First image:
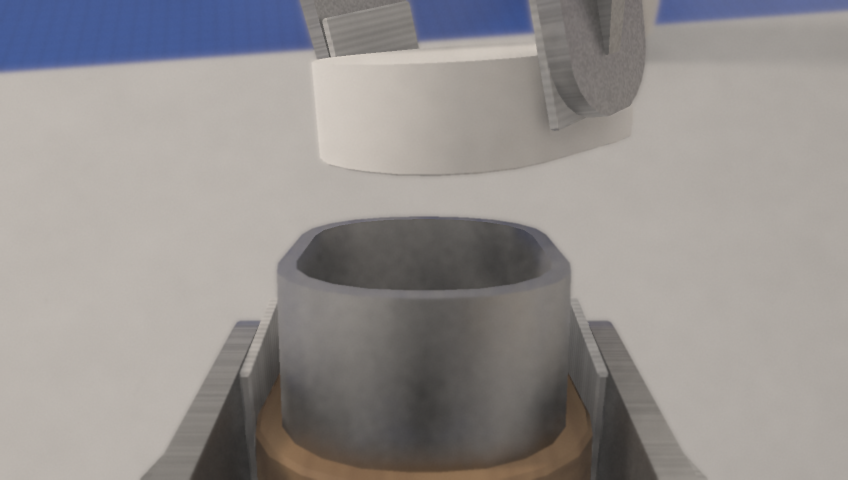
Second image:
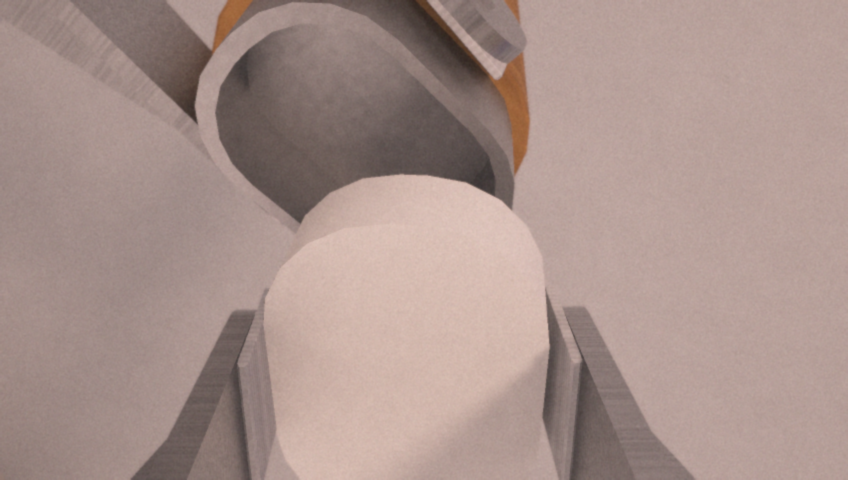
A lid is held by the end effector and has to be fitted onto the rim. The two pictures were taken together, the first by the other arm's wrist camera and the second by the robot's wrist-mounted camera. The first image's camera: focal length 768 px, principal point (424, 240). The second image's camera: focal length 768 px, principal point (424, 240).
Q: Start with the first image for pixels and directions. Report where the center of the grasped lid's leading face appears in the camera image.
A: (481, 142)

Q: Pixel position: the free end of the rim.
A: (424, 247)

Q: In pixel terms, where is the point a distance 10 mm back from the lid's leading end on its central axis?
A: (479, 80)

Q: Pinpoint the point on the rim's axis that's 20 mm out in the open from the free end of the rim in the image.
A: (424, 97)

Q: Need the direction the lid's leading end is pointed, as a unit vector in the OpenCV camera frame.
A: [0.05, 0.96, 0.28]

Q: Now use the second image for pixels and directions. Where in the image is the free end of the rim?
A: (358, 160)

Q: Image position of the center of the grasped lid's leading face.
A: (415, 330)

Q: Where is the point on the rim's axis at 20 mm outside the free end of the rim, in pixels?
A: (338, 235)

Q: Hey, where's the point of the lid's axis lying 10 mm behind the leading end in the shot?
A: (408, 372)

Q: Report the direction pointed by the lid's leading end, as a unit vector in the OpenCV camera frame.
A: [0.09, -0.50, 0.86]

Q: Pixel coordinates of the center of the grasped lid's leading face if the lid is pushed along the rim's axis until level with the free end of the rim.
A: (421, 280)

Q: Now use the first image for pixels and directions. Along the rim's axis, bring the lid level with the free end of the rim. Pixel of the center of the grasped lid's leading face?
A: (480, 218)

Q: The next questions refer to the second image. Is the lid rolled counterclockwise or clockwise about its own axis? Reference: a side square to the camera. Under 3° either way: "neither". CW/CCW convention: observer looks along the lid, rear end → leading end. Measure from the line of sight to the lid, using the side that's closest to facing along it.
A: Counterclockwise

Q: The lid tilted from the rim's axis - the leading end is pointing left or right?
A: Right

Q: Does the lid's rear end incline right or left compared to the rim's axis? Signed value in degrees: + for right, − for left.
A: -3

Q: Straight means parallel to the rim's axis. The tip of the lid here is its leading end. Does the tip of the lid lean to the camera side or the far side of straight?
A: It leans to the far side, by 5°.

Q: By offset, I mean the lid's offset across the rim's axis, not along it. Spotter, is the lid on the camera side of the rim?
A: No

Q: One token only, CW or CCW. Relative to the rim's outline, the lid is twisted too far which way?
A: CW

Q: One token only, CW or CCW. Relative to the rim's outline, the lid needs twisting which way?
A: CCW

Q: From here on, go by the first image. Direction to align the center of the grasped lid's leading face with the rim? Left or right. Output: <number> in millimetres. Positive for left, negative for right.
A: 8.4
